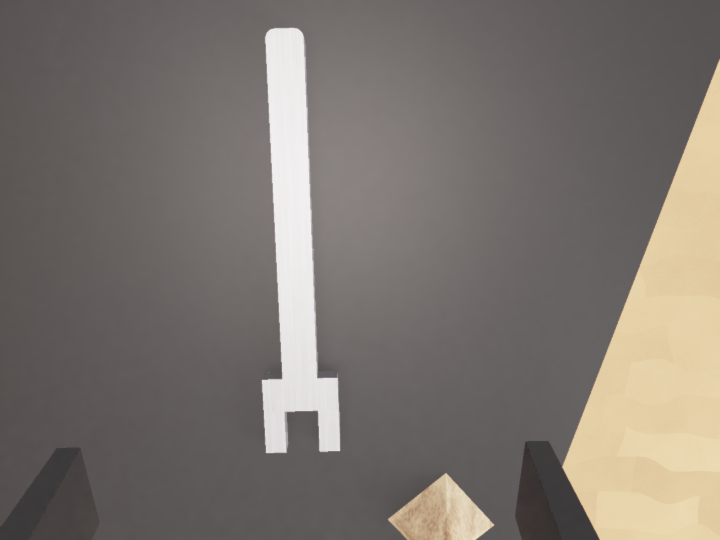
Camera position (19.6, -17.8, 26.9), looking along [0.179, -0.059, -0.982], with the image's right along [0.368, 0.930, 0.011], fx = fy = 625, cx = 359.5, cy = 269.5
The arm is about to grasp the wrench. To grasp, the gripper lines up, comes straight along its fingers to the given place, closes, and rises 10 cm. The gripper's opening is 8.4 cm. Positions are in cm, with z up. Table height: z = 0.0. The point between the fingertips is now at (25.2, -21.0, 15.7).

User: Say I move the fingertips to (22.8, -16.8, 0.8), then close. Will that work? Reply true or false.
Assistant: false

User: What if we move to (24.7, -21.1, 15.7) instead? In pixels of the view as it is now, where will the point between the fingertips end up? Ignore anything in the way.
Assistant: (292, 465)

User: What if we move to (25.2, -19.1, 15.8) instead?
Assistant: (395, 454)

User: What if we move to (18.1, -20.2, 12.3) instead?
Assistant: (230, 130)

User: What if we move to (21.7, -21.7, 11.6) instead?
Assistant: (240, 290)
